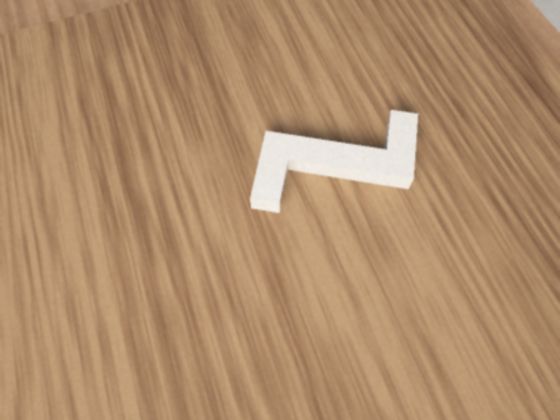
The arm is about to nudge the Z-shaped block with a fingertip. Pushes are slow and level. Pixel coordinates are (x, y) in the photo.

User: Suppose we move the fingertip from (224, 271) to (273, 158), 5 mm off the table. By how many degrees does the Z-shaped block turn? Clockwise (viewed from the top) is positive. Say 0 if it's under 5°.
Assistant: 23
